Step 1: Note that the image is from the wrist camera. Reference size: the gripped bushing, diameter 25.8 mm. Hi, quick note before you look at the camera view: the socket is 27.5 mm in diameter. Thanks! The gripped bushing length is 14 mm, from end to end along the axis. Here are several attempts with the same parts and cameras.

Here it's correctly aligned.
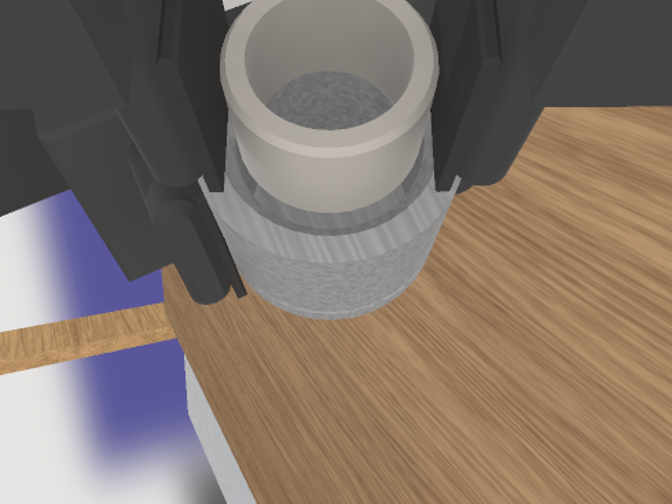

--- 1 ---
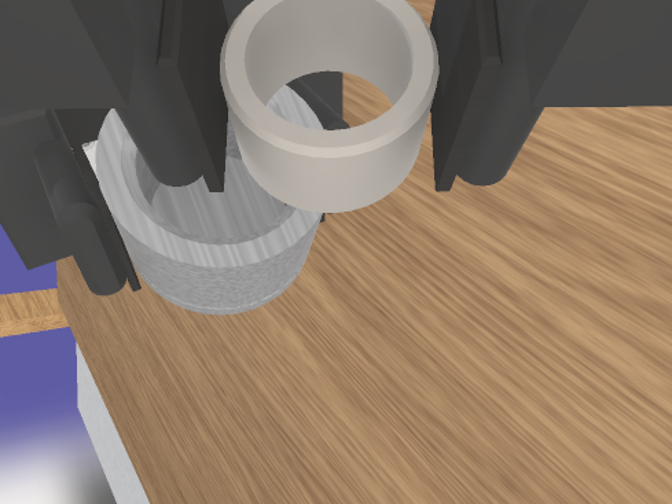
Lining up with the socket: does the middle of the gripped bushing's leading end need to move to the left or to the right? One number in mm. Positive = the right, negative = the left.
-16.2
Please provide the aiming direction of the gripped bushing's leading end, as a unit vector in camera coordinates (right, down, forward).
[0.01, 0.28, 0.96]

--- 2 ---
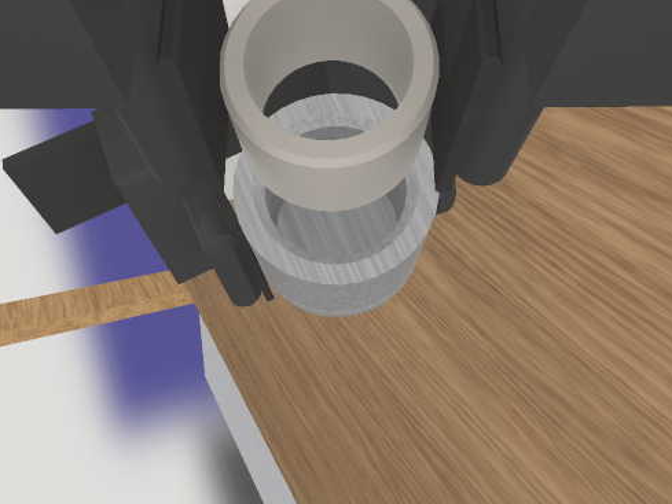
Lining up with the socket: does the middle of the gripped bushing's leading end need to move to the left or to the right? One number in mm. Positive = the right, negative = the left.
0.3
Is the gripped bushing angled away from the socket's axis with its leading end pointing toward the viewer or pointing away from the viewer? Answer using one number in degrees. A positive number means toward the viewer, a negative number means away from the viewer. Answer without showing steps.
-2
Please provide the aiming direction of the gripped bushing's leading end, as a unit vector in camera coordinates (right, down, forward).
[0.03, 0.18, 0.98]
